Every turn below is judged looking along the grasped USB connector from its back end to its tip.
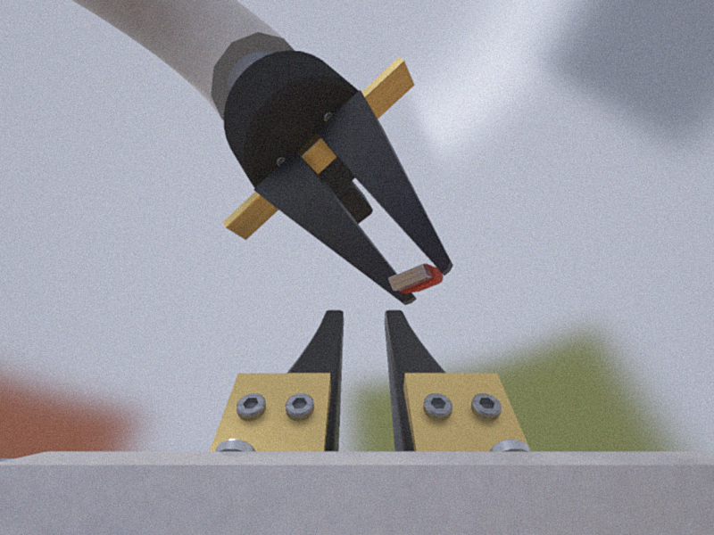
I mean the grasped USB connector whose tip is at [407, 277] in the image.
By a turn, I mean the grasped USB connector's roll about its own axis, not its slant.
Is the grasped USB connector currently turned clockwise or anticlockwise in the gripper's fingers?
Anticlockwise
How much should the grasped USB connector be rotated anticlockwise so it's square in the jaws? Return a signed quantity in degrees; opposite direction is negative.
-18
